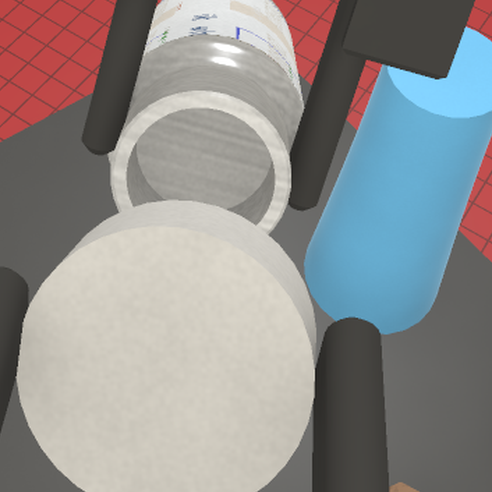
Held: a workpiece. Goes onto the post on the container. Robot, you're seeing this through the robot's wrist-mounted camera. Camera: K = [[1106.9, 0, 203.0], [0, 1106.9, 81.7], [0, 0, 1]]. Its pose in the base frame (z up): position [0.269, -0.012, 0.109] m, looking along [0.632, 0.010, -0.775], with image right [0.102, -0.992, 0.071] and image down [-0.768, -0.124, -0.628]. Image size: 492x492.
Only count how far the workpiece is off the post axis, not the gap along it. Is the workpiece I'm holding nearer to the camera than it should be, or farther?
It's farther than it should be.
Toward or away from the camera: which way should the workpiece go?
Toward the camera
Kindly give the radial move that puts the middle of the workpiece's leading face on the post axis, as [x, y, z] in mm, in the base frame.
[1.8, -0.1, 2.4]
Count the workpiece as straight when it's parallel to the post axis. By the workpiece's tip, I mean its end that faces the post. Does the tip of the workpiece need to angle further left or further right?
Further left
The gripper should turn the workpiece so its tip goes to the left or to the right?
So the tip goes to the left.
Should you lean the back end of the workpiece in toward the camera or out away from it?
away
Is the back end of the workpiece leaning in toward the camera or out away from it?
toward
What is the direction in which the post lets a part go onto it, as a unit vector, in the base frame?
[0.81, 0.00, -0.59]
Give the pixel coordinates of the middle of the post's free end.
(200, 179)
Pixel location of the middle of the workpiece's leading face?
(179, 333)
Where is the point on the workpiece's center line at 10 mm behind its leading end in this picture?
(166, 366)
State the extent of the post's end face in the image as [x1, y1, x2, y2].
[114, 95, 287, 260]
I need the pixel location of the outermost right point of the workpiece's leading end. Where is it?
(314, 355)
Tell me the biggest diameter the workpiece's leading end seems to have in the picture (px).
272
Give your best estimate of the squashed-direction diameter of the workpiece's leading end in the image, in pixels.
259
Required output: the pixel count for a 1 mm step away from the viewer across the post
6.5
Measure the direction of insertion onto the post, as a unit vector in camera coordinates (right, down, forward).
[0.04, -0.25, 0.97]
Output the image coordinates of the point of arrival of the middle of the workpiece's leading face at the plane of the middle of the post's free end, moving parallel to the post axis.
(197, 198)
